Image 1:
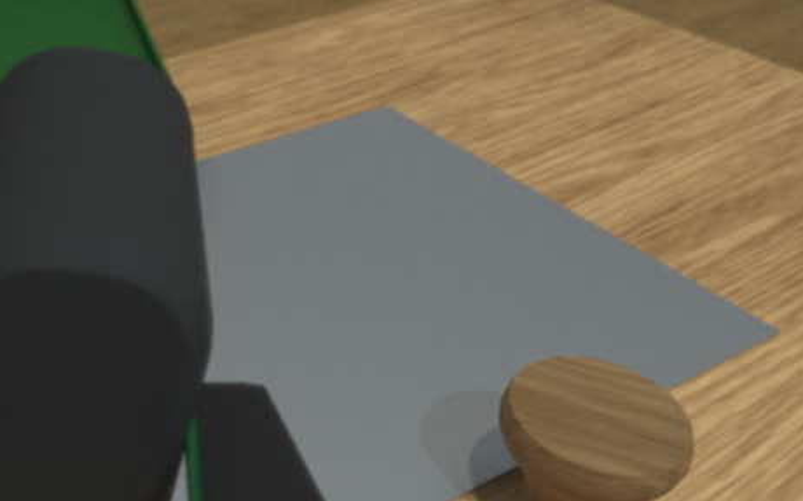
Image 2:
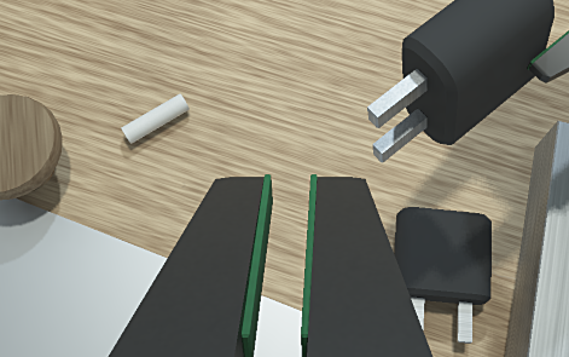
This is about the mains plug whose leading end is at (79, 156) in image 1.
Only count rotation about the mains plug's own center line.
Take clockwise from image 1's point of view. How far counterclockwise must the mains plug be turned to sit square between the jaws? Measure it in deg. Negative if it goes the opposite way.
10

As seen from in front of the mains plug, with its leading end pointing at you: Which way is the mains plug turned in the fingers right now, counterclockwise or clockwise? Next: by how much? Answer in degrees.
Counterclockwise, 10 degrees
